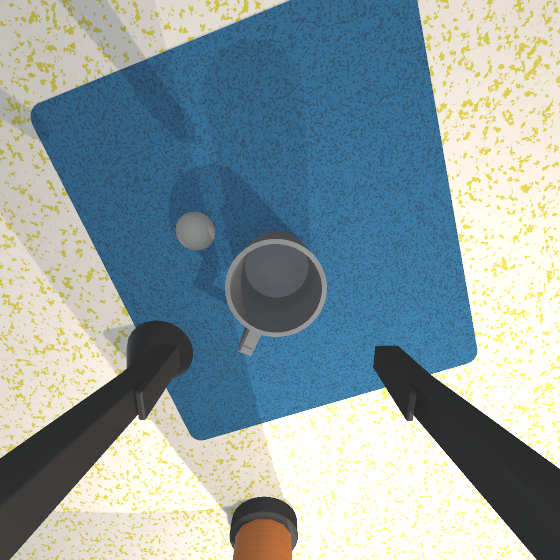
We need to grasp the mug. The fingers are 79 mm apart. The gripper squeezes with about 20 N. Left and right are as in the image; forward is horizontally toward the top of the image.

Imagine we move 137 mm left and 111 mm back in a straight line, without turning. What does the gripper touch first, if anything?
Nothing
